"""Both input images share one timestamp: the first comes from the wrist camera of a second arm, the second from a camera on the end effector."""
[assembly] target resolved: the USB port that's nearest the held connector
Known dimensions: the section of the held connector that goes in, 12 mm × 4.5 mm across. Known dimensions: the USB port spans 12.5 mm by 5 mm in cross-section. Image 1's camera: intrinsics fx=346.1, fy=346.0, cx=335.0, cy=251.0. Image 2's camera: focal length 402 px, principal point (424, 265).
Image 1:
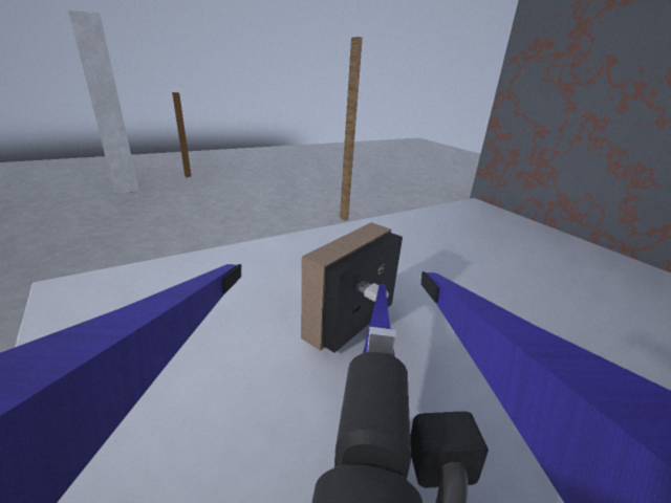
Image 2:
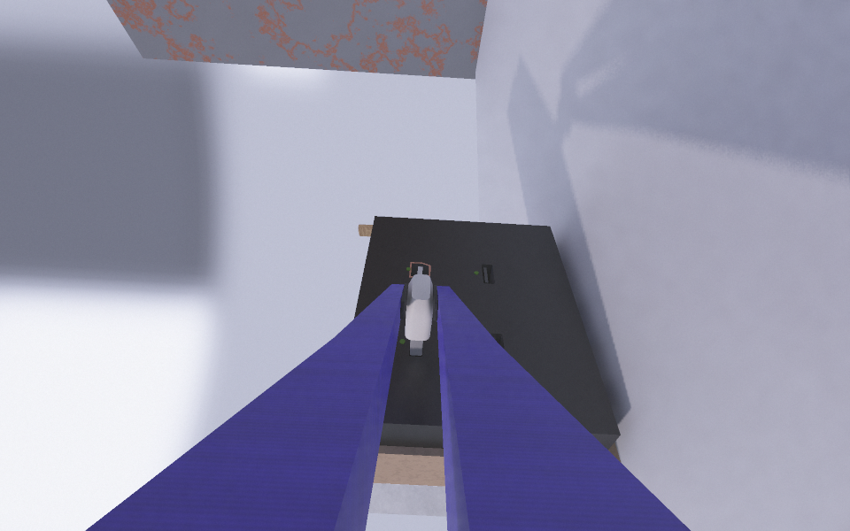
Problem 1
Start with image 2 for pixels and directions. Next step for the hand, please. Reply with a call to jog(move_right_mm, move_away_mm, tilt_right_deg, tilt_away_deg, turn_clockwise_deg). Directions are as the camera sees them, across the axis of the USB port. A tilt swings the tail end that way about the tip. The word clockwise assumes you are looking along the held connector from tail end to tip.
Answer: jog(0.1, 0.1, -1, 0, 0)
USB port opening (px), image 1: (358, 284)
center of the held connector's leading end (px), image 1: (359, 284)
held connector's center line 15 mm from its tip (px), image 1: (371, 290)
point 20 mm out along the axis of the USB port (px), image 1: (376, 292)
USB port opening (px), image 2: (416, 342)
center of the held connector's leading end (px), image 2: (416, 342)
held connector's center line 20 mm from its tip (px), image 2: (419, 307)
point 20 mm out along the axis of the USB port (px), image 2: (418, 307)
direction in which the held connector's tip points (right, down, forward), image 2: [-0.07, 0.73, 0.68]
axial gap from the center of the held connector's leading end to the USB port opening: 0.2 mm
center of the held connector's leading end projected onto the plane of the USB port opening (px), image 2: (416, 342)
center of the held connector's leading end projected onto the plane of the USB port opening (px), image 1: (358, 284)
